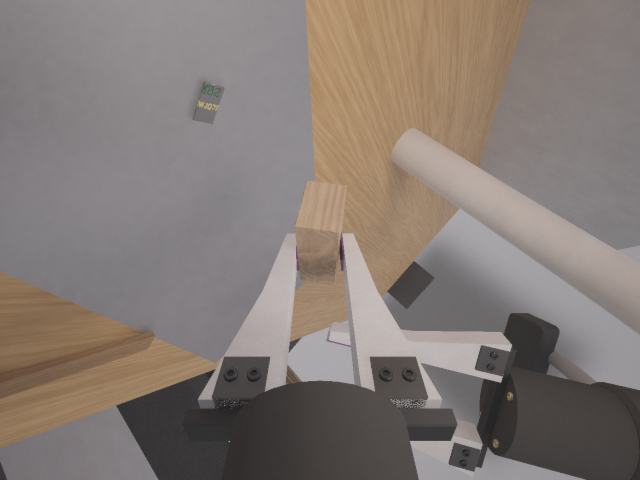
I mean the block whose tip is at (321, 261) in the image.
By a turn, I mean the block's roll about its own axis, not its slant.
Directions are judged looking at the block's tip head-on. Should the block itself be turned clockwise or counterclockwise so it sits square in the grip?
Clockwise
